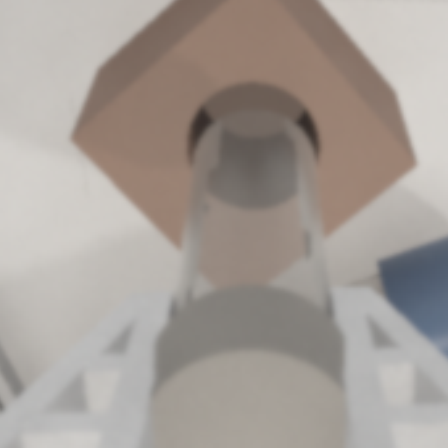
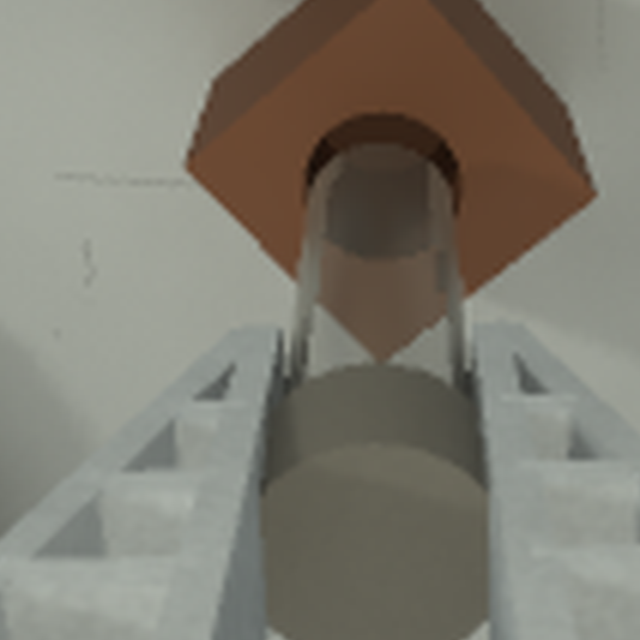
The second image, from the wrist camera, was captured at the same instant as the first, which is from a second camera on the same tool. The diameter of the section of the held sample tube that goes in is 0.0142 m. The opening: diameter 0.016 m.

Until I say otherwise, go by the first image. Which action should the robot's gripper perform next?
It's lined up and straight, so push it straight in.
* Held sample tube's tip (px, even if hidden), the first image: [254, 166]
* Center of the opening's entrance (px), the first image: [253, 147]
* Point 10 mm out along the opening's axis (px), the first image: [252, 176]
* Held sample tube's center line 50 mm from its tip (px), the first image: [251, 371]
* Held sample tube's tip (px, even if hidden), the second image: [380, 209]
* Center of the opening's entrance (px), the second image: [382, 188]
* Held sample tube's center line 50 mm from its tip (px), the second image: [377, 461]
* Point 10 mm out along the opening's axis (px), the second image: [382, 224]
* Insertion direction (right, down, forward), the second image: [-0.04, -0.47, 0.88]
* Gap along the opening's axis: 6 mm
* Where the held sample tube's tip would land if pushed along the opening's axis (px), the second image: [380, 187]
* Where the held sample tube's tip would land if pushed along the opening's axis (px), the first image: [255, 148]
